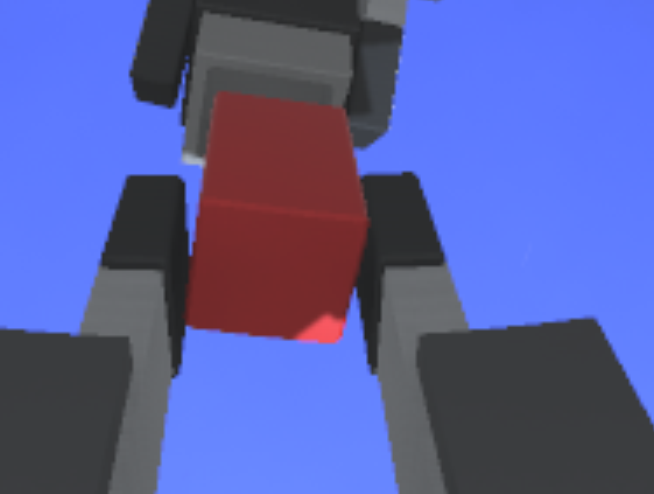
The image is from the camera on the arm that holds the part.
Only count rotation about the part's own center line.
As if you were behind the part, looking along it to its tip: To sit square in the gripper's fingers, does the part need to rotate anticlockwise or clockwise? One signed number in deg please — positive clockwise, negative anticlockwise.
-9

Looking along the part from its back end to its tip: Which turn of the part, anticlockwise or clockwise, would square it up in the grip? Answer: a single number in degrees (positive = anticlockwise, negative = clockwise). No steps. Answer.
9

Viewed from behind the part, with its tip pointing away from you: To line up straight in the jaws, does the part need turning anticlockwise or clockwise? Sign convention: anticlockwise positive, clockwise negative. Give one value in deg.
9

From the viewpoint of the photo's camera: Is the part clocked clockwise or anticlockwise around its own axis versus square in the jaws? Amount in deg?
Clockwise, 9°
